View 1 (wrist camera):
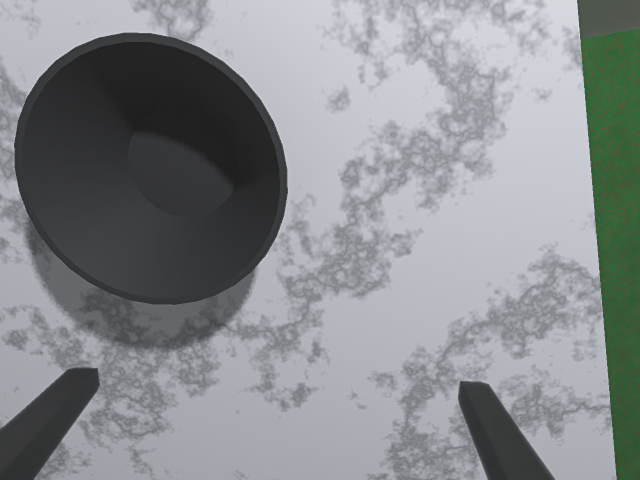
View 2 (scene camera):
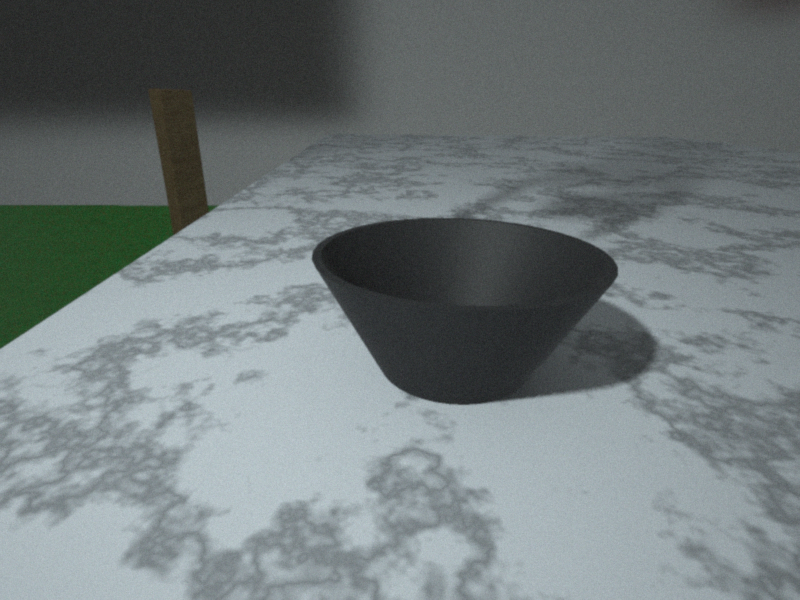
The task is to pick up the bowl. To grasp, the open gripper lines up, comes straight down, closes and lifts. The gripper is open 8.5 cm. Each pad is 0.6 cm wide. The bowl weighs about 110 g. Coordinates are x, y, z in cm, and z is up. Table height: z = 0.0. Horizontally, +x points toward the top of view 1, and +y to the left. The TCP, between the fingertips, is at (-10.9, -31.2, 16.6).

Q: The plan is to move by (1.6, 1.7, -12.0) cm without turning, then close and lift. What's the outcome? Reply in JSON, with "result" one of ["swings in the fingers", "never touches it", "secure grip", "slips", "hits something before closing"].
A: {"result": "swings in the fingers"}

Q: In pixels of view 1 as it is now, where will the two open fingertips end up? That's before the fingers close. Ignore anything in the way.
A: (176, 197) and (359, 203)

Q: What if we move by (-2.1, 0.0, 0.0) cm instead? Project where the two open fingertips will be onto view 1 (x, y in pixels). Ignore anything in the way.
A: (110, 448) and (451, 461)

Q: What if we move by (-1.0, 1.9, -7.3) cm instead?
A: (139, 290) and (358, 297)

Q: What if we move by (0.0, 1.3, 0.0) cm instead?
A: (44, 376) and (402, 389)

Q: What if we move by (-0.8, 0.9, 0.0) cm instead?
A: (68, 404) and (420, 417)

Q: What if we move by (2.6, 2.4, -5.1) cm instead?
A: (84, 213) and (349, 221)
